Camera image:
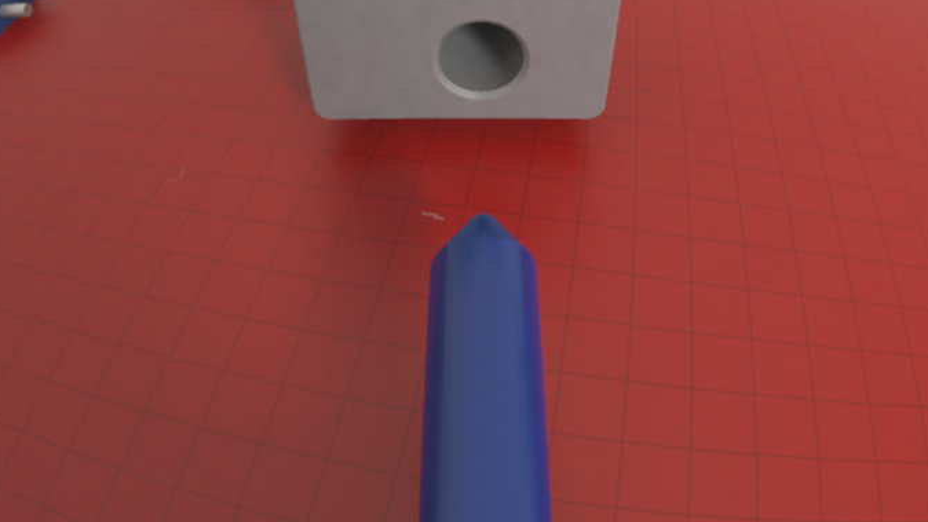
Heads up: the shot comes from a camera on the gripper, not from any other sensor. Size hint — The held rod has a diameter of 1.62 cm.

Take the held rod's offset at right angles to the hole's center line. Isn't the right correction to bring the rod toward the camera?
Yes

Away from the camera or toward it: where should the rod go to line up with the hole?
Toward it
